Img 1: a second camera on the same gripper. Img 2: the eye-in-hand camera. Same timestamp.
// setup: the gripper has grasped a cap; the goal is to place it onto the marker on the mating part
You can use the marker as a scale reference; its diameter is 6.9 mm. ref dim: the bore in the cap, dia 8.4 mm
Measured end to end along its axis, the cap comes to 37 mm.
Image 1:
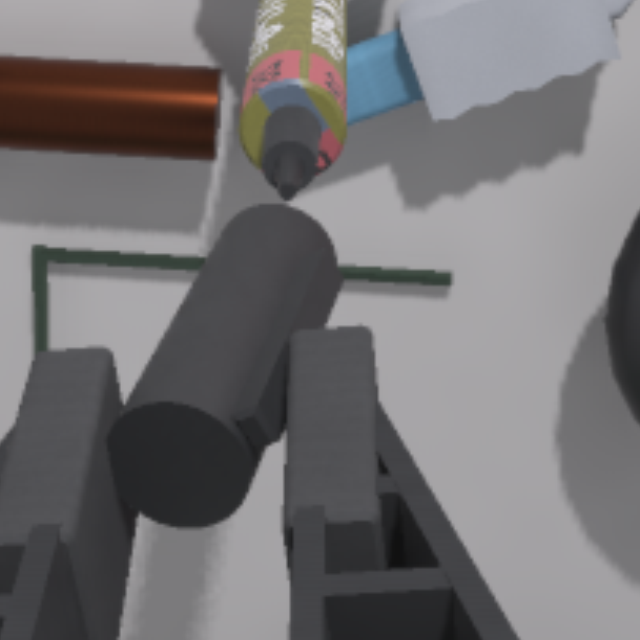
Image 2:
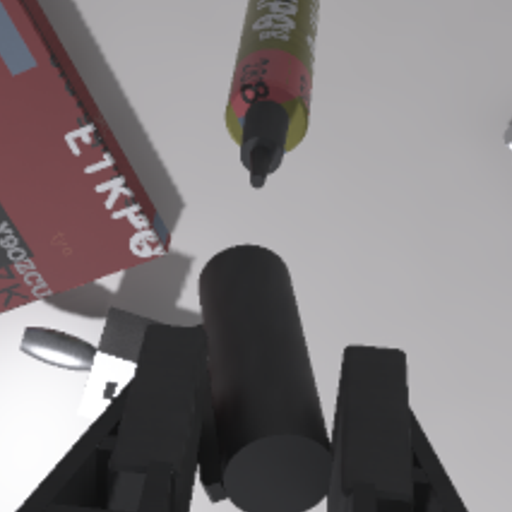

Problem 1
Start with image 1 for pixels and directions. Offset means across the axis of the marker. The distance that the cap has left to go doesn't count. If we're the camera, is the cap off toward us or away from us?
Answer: toward us
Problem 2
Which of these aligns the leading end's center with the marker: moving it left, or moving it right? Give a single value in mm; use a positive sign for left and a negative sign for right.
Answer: -0.5
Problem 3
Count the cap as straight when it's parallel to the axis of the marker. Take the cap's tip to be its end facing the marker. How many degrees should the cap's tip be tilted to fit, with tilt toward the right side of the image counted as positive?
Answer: -10.0°
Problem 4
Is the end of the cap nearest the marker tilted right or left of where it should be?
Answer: right
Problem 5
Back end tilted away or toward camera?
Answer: away
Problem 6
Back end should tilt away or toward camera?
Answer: toward
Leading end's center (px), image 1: [277, 258]
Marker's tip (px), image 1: [287, 191]
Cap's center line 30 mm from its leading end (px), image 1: [199, 418]
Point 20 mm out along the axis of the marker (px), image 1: [281, 267]
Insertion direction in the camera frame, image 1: [0.06, -0.50, 0.86]
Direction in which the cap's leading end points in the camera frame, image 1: [0.24, -0.52, 0.82]
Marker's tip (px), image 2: [257, 182]
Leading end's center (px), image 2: [244, 283]
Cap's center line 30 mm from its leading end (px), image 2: [271, 433]
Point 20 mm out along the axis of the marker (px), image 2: [246, 258]
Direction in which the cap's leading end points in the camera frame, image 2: [-0.12, -0.62, 0.77]
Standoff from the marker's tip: 22.4 mm
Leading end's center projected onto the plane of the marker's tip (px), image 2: [257, 195]
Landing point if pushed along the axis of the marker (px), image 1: [284, 173]
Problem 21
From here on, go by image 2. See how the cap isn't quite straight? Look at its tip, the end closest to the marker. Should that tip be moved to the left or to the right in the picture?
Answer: Right
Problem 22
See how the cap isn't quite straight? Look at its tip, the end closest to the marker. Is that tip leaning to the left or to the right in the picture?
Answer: Left
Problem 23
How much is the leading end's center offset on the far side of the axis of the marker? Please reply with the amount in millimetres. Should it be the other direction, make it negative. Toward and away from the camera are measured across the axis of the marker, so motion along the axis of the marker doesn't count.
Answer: 2.1
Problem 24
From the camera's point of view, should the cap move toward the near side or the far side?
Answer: Toward the near side.
